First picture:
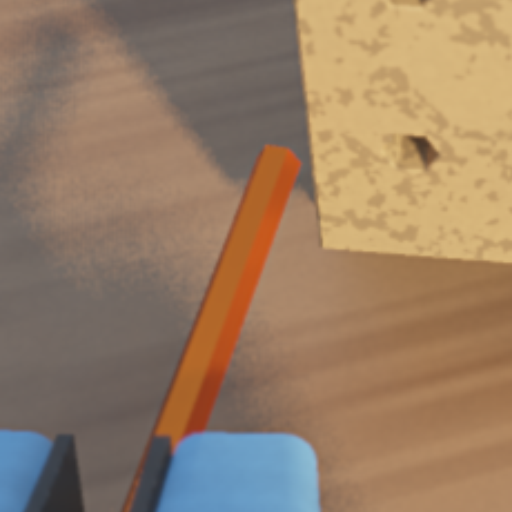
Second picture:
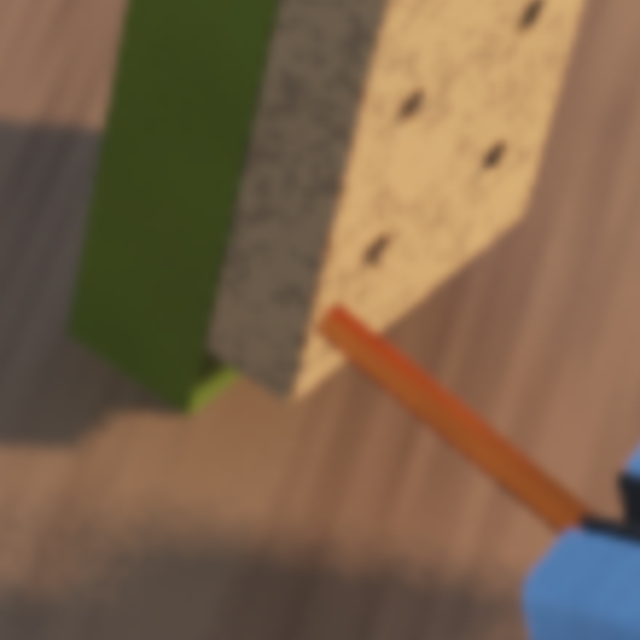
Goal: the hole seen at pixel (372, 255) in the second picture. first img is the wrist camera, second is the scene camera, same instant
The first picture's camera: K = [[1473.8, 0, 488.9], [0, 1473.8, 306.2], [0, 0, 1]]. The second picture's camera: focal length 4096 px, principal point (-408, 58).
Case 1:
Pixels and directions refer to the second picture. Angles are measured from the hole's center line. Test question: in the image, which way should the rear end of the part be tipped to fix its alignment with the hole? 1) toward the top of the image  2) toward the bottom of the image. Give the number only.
1
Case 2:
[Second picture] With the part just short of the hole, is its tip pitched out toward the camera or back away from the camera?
Back away from the camera
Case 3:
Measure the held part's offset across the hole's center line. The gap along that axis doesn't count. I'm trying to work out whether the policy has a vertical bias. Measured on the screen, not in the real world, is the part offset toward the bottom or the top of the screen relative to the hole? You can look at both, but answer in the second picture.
Bottom
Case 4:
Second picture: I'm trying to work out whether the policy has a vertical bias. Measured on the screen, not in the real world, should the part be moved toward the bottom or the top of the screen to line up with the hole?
Top
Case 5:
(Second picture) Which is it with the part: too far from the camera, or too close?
Too close to the camera, 7.0 mm.
